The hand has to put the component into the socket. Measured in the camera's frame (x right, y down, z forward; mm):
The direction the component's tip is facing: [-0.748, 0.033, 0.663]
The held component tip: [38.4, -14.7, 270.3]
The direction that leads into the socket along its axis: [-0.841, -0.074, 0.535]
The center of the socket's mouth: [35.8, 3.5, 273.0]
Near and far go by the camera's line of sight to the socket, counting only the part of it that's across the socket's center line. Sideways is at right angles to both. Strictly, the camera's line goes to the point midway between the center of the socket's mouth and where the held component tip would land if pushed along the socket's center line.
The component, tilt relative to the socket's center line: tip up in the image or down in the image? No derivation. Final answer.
Down

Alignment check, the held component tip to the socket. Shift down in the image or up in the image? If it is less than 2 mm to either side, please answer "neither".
Down

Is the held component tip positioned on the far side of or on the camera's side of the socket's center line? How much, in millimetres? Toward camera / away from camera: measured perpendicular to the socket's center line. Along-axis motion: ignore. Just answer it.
Camera's side, 1.1 mm

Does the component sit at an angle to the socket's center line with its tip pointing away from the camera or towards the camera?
Away
